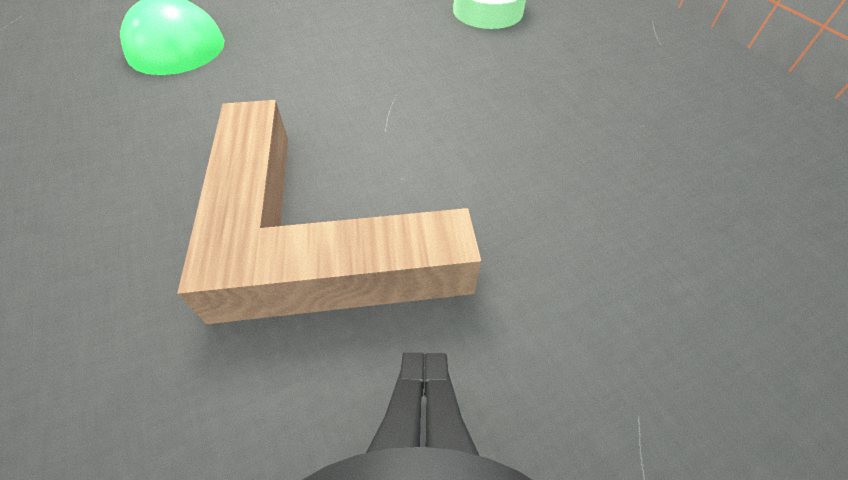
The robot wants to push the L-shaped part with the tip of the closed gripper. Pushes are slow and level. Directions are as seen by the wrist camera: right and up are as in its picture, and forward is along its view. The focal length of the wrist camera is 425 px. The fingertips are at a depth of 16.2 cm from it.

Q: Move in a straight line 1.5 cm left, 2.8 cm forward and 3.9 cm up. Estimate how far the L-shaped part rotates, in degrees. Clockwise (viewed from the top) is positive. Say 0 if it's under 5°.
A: -9

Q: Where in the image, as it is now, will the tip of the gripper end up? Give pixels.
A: (390, 256)
